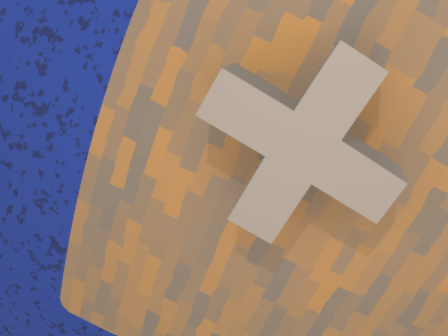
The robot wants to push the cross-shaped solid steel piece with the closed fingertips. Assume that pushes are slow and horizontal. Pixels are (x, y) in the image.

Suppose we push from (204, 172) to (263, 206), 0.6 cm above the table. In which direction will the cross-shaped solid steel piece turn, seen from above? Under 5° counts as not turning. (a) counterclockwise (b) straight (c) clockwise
a
